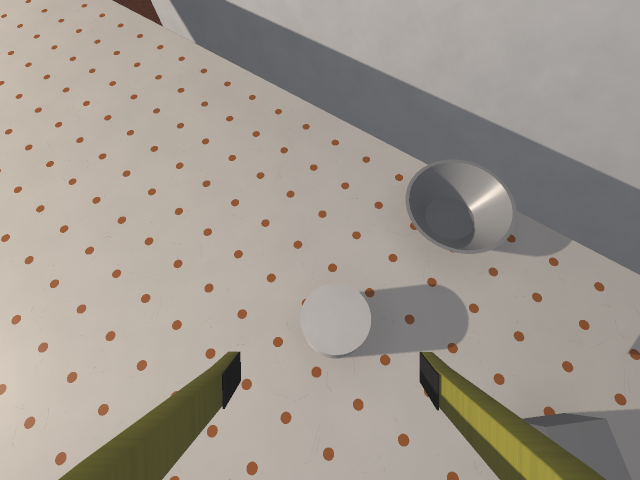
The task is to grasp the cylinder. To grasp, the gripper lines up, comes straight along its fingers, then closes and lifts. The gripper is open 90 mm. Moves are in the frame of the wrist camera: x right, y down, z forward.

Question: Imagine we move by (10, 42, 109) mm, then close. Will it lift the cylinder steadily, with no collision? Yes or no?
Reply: No

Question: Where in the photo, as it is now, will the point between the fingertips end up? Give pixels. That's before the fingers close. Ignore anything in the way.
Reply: (337, 365)

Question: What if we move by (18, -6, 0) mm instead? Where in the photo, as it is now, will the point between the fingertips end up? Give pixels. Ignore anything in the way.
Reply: (364, 355)

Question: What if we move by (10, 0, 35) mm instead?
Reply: (343, 343)
